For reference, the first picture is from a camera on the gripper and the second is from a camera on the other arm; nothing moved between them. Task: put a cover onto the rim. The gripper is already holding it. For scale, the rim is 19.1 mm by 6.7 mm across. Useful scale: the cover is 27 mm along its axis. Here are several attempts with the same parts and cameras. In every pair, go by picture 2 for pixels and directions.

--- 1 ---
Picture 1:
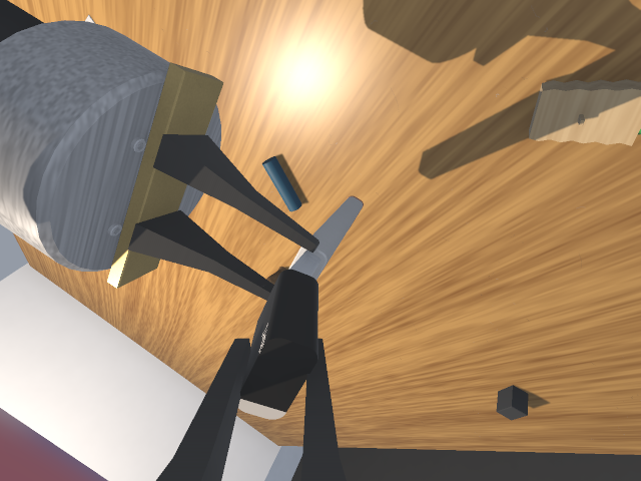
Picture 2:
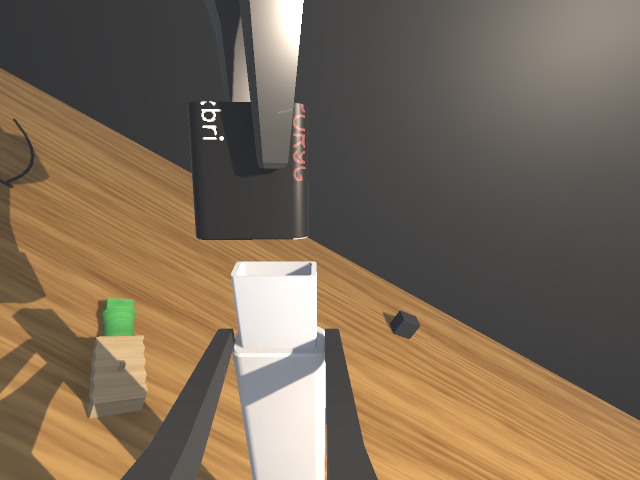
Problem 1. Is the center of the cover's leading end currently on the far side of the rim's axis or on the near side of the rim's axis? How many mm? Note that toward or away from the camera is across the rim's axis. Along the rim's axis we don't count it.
3.1 mm to the far side

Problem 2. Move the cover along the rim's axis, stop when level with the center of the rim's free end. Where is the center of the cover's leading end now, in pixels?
x=257, y=263

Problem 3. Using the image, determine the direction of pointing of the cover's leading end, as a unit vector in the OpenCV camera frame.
[0.00, 0.98, 0.17]

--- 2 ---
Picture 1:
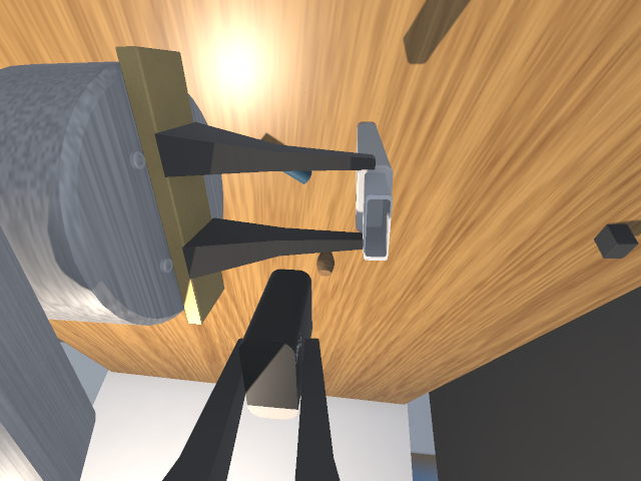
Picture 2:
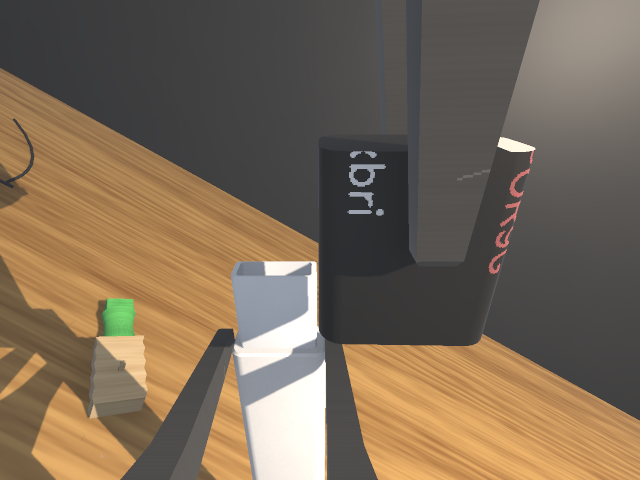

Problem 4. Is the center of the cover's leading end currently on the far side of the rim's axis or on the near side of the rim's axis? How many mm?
23.2 mm to the near side

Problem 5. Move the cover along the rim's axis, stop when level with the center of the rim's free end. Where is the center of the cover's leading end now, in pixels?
x=392, y=343

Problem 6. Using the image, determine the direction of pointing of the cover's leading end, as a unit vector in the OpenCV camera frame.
[0.00, 0.90, 0.44]

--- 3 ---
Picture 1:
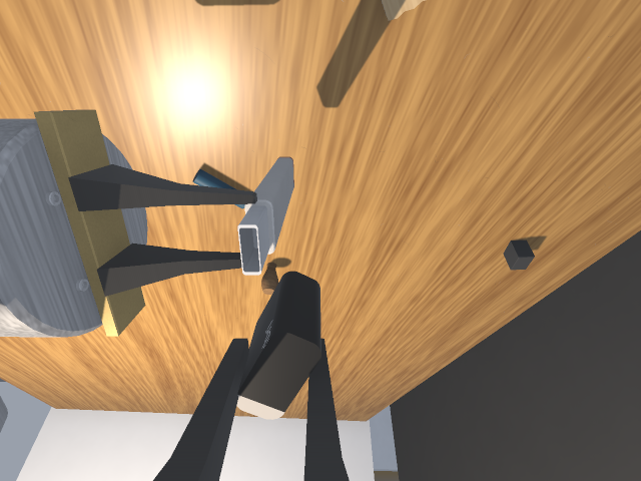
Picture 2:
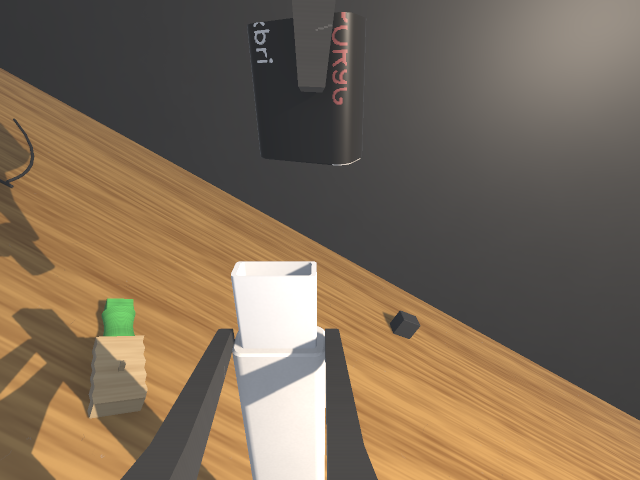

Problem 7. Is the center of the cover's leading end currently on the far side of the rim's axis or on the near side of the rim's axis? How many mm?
14.0 mm to the far side

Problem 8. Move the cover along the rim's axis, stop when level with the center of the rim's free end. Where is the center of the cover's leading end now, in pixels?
x=311, y=240

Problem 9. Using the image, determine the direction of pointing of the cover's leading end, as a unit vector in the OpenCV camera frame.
[0.03, 0.90, 0.43]

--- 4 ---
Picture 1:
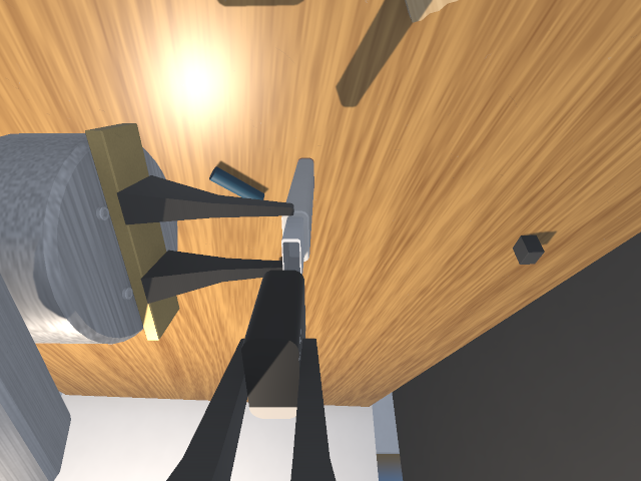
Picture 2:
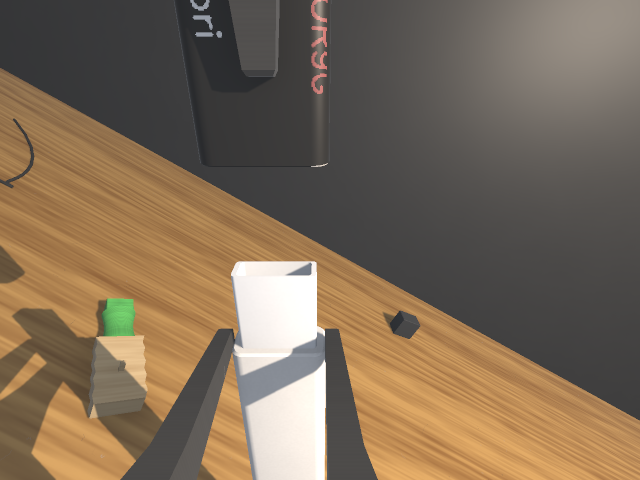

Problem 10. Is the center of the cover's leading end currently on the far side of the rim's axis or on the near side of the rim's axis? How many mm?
0.0 mm

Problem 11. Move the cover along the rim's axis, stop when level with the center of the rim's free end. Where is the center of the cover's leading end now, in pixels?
x=274, y=268

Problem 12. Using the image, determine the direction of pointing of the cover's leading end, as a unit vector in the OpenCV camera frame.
[0.00, 0.90, 0.44]

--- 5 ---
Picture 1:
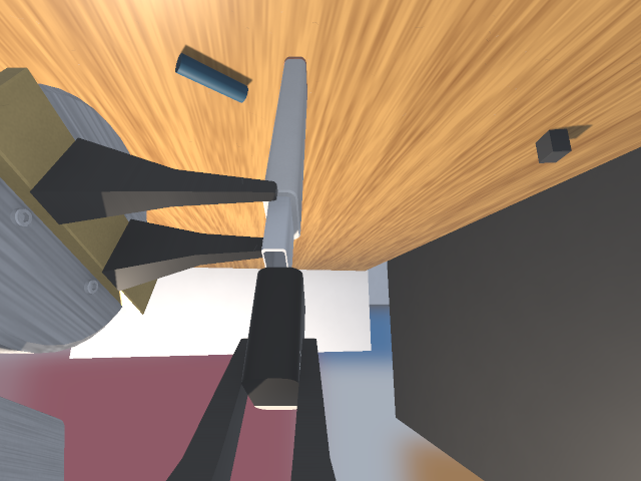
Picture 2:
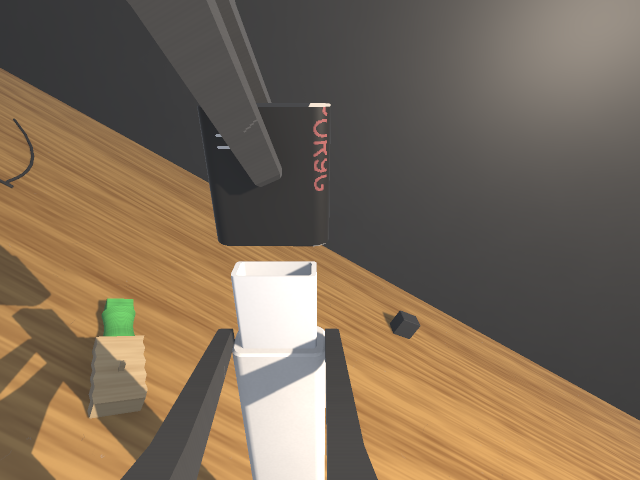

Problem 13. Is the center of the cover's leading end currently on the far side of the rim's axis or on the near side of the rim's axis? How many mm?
2.3 mm to the far side

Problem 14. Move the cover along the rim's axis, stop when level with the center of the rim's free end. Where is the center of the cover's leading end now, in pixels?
x=277, y=263

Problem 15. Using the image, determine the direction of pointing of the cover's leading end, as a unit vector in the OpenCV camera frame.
[0.00, 0.90, 0.44]

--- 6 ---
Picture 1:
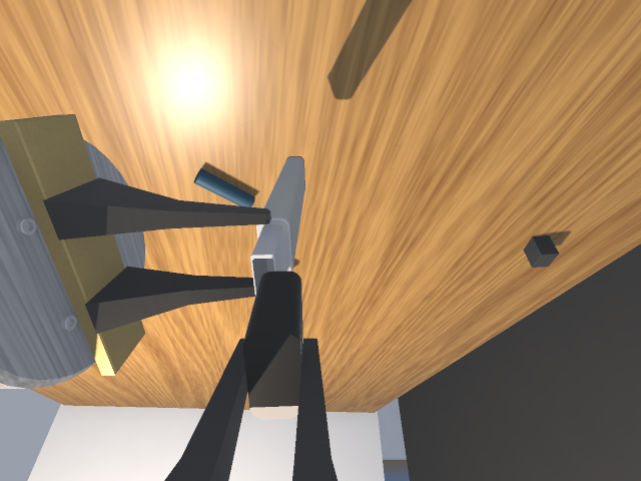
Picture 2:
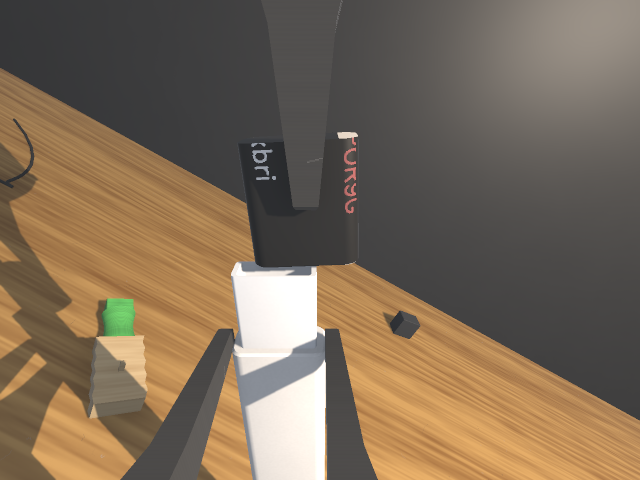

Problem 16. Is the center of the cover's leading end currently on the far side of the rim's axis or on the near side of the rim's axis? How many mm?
3.6 mm to the far side

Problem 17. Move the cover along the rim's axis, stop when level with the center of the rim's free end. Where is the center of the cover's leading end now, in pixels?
x=307, y=259

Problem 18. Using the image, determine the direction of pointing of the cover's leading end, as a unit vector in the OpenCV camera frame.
[0.05, 0.91, 0.40]
